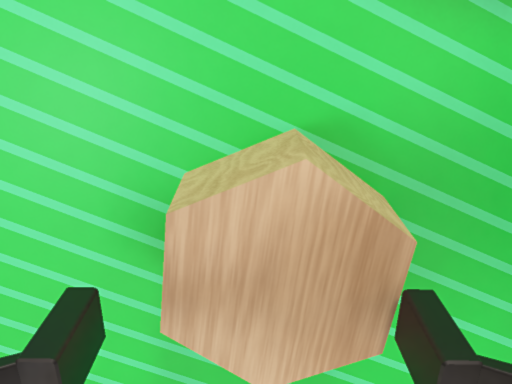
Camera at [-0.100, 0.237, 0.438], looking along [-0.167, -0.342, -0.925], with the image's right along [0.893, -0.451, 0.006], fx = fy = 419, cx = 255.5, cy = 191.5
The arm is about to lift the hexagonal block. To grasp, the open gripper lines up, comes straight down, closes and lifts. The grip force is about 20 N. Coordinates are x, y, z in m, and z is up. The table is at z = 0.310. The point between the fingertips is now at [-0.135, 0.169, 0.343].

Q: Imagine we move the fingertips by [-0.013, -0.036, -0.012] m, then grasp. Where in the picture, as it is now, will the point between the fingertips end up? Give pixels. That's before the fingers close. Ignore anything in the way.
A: [266, 380]

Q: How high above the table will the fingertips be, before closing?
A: 0.020 m

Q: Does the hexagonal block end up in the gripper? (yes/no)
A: no

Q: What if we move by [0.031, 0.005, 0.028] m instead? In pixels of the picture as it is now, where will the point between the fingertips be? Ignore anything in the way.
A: [376, 330]

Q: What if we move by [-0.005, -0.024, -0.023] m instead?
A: [269, 327]

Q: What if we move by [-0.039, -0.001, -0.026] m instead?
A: [152, 309]

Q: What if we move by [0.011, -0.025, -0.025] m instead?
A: [312, 307]

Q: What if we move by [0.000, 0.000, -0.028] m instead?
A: [251, 260]

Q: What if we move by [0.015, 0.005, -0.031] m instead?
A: [283, 227]
